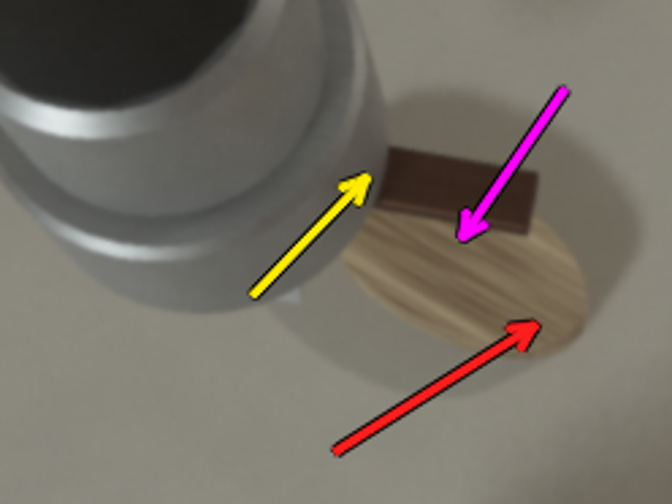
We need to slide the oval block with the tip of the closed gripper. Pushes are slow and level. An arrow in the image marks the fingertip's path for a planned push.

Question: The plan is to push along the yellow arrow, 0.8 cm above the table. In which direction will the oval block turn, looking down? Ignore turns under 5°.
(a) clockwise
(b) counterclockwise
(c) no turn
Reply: a
